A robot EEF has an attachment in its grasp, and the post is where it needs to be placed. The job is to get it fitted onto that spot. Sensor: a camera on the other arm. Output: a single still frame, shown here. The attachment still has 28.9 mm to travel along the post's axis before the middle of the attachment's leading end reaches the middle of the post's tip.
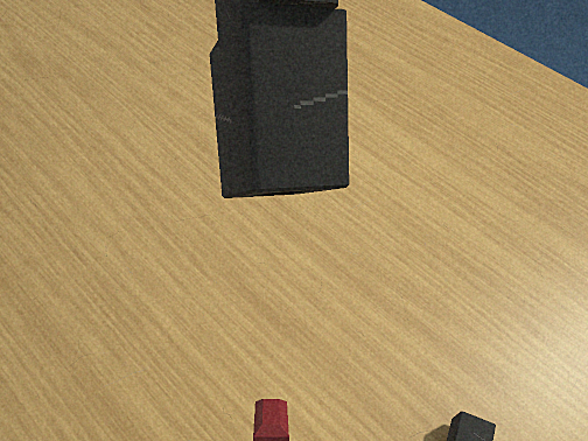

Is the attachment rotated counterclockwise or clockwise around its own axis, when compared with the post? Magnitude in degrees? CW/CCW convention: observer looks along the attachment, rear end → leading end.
19° counterclockwise
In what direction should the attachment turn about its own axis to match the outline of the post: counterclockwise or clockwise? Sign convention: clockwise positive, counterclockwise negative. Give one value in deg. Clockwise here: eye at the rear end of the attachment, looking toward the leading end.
19
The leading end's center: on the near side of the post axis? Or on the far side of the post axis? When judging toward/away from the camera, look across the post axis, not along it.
Far side
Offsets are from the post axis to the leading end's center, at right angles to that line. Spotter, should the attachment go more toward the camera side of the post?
Yes
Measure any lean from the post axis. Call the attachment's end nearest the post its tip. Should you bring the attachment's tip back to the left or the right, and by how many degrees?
The left, 4°
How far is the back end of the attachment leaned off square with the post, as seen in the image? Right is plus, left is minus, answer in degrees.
-4°
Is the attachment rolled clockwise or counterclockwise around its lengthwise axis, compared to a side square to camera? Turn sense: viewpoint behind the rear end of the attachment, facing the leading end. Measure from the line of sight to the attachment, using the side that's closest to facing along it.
Counterclockwise
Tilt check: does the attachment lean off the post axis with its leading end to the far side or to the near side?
Near side
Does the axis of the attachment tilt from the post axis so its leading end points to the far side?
No
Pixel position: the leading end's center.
[280, 193]
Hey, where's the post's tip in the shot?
[271, 410]
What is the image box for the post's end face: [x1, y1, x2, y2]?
[262, 398, 280, 424]
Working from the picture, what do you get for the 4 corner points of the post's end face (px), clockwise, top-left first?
[263, 398], [279, 398], [280, 424], [262, 424]
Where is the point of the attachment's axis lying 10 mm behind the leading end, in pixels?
[275, 99]
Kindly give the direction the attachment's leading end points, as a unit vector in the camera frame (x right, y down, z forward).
[0.06, 0.96, 0.28]
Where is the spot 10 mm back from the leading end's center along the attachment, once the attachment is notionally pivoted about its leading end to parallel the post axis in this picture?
[280, 97]
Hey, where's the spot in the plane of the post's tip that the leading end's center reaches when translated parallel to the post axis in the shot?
[278, 403]
